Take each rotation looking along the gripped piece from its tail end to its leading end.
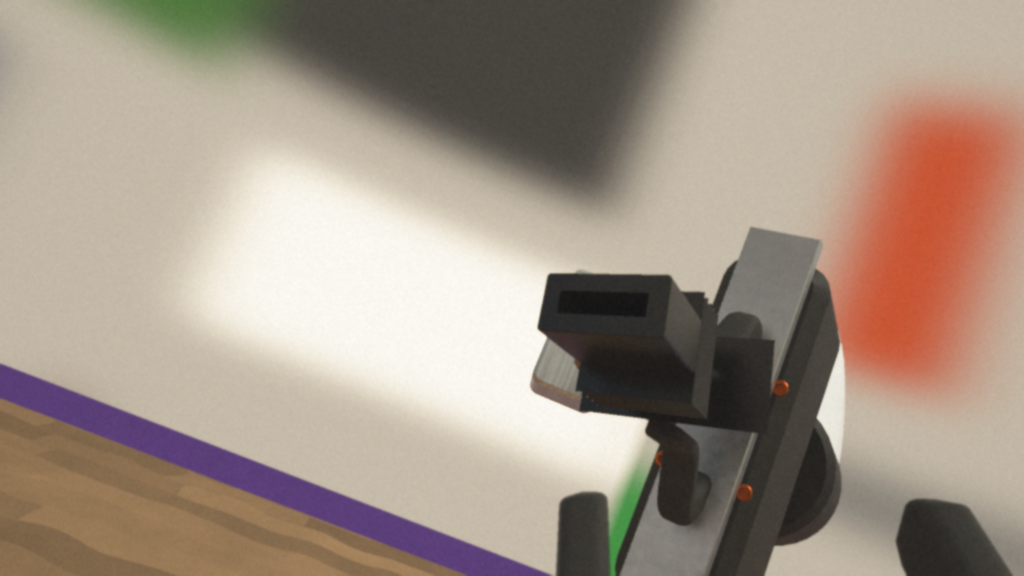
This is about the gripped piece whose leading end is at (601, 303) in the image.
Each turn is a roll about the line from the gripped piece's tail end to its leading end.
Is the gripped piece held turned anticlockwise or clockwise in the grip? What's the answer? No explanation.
clockwise
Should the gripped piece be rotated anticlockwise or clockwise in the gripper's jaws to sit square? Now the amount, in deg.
anticlockwise, 13°
